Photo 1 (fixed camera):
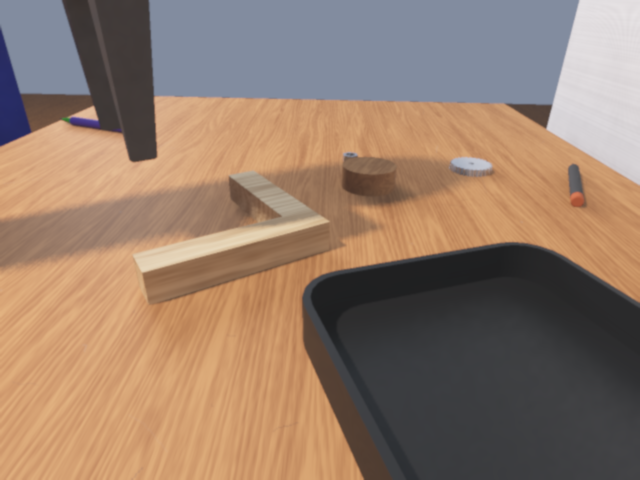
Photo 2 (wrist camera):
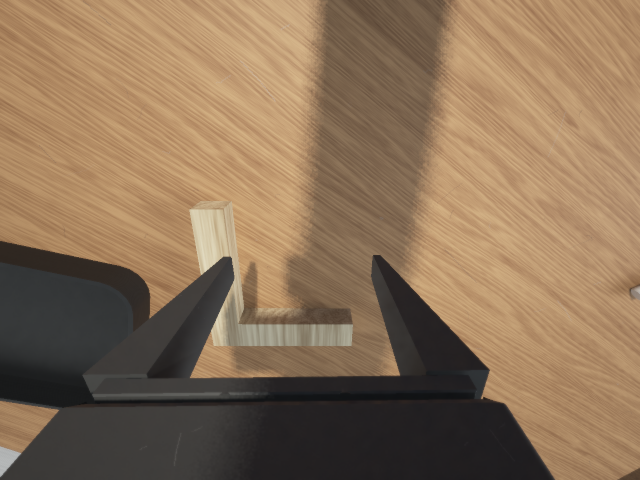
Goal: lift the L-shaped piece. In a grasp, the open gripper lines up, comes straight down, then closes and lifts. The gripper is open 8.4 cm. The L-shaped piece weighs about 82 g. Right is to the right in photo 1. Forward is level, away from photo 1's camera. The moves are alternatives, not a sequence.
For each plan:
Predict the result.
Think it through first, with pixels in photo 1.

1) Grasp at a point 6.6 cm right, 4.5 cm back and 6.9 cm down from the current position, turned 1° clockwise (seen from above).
Open fingertips: (196, 239) and (243, 294)
Their height above the table: 0.7 cm
Way in: clear.
The fingers overlap it by 1.7 cm from their tips.
Width at the pads: 2.4 cm
Once gripped, the pads press on it head-on.
Weight: about 82 g
Center of mass: (253, 228), 4.8 cm horizontally from the middle of where it's gripped
The pads can hold that.
Answer: It's held firmly, and lifts cleanly.

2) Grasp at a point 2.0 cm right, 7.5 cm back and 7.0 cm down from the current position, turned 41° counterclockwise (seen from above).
Open fingertips: (77, 278) and (195, 301)
Their height above the table: 0.6 cm
Way in: clear.
The fingers overlap it by 1.8 cm from their tips.
They meet a corner or a slope.
That's too steep for friction to hold.
Answer: It slips out as the fingers close.

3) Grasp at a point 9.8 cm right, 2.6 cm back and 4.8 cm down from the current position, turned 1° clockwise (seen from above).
Open fingertips: (242, 203) and (298, 249)
Their height above the table: 2.8 cm
Way in: clear.
Between the pads: nothing. They close 0.5 cm short of it.
Answer: The fingers miss it, and close on air.

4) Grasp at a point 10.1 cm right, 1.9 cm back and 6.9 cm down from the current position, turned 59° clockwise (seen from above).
Open fingertips: (241, 273) and (300, 222)
Their height above the table: 0.7 cm
Way in: a finger hits the L-shaped piece at (293, 203).
Answer: A finger hits the L-shaped piece on the way in.

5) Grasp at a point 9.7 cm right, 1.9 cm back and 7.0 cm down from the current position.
Open fingertips: (243, 224) and (298, 272)
Their height above the table: 0.6 cm
Way in: clear.
The fingers overlap it by 1.7 cm from their tips.
Width at the pads: 2.4 cm
Once gripped, the pads press on it head-on.
Weight: about 82 g
Center of mass: (253, 228), 2.7 cm horizontally from the middle of where it's gripped
The pads can hold that.
Answer: It's held firmly, and lifts cleanly.

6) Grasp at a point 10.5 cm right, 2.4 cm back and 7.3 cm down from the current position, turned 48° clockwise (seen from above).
Open fingertips: (258, 285) and (295, 228)
Their height above the table: 0.3 cm
Way in: a finger hits the L-shaped piece at (287, 205).
Answer: A finger hits the L-shaped piece on the way in.
